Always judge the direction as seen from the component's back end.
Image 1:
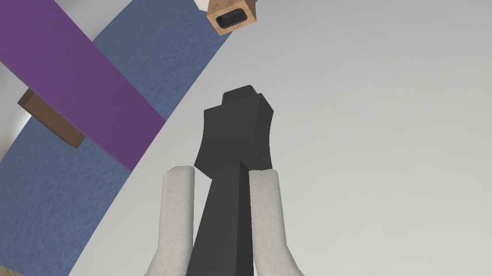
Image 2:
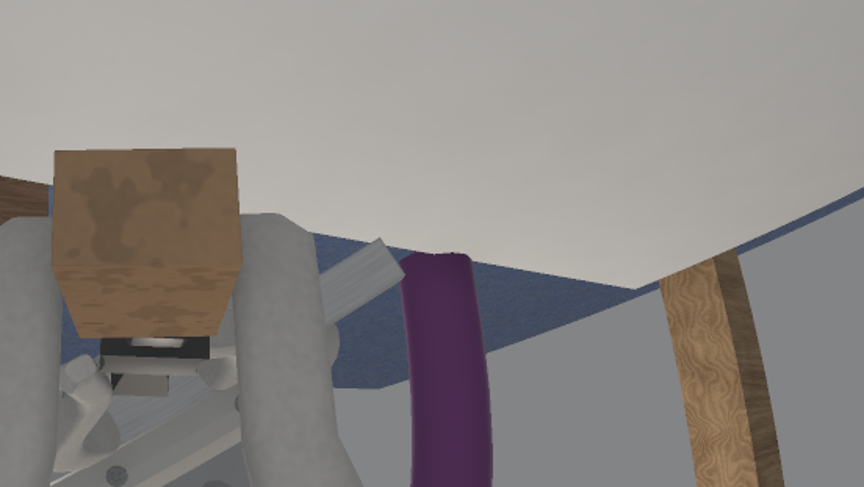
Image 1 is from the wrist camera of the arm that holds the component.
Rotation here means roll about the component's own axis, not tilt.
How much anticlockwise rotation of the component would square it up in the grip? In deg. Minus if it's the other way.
-31

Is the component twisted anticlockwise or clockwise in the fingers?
Anticlockwise
